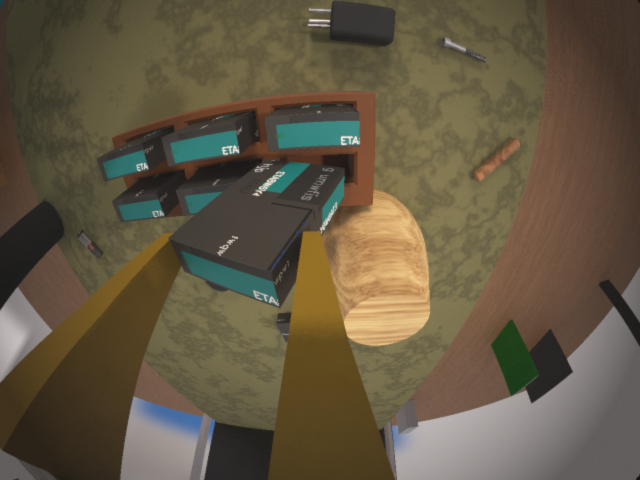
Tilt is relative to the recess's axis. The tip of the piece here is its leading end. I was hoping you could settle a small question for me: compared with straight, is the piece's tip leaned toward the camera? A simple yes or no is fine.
Yes
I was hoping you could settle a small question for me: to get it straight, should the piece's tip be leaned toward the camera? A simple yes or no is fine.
No
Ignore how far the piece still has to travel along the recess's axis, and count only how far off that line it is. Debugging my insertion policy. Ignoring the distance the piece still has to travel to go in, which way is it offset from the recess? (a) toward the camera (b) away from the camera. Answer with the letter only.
a
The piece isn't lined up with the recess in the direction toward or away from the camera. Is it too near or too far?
Too near
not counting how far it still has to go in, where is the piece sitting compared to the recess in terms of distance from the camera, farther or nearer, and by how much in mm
nearer, 5 mm
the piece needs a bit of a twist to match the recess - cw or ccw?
ccw
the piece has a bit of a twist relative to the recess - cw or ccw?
cw
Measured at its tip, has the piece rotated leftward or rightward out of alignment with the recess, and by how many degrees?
Rightward, 19°
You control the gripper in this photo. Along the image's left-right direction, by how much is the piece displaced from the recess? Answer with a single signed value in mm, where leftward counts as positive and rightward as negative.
+8 mm
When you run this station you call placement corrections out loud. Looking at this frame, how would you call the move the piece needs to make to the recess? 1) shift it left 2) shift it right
2
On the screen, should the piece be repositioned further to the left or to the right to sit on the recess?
It should be repositioned further to the right.
